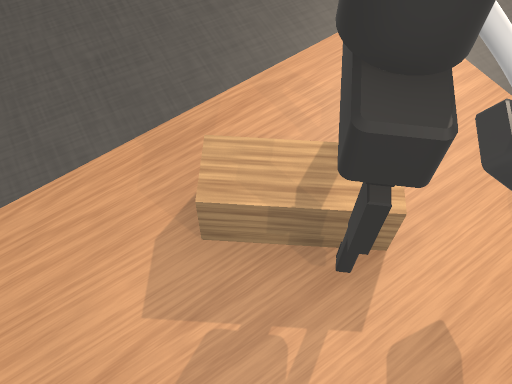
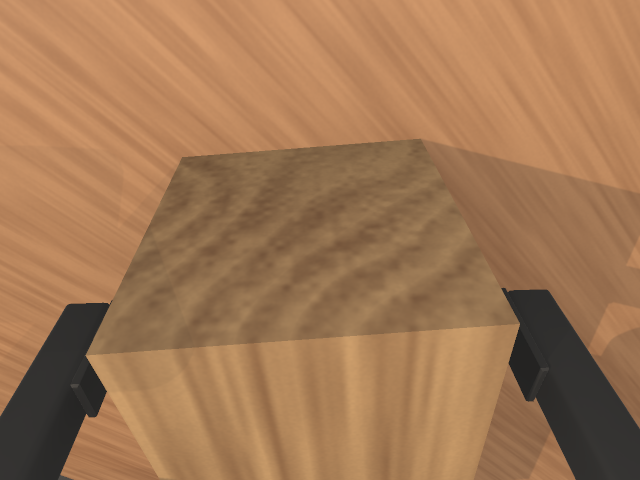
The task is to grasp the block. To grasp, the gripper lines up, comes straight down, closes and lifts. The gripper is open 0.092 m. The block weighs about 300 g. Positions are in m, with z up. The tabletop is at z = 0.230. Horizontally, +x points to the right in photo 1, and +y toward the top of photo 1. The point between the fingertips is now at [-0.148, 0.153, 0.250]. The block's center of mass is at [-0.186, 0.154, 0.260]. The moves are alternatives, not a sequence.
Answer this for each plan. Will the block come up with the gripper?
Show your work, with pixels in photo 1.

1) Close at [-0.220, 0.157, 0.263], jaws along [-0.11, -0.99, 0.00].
Open fingertips: [245, 242] and [259, 139]
Their height above the table: 0.033 m
Way in: clear.
The fingers overlap it by 0.027 m from their tips.
Width at the pads: 0.057 m
Once gripped, the pads press on it head-on.
Weight: about 300 g
Center of mass: [297, 194], 0.034 m horizontally from the middle of where it's gripped
The pads can hold that.
Answer: Yes

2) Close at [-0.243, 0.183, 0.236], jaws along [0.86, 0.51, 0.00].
Open fingertips: [175, 201] and [272, 154]
Their height above the table: 0.006 m
Way in: clear.
The fingers overlap it by 0.053 m from their tips.
They meet a corner or a slope.
That's too steep for friction to hold.
Answer: No

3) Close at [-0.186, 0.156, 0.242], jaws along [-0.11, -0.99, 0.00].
Open fingertips: [290, 256] and [299, 155]
Their height above the table: 0.012 m
Way in: clear.
The fingers overlap it by 0.047 m from their tips.
Width at the pads: 0.057 m
Once gripped, the pads press on it head-on.
Weight: about 300 g
Center of mass: [297, 194], 0.002 m horizontally from the middle of where it's gripped
The pads can hold that.
Answer: Yes
